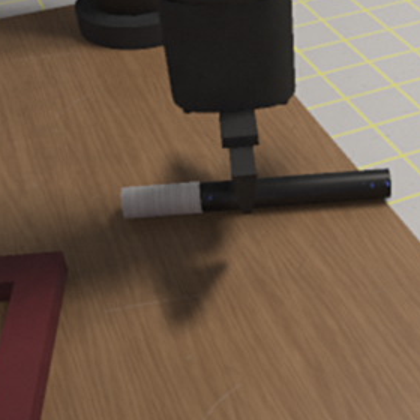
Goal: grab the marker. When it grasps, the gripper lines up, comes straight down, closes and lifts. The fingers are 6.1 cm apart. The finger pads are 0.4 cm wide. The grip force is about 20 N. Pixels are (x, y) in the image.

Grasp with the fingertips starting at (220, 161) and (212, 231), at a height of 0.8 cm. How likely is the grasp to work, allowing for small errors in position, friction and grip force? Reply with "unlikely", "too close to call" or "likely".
likely
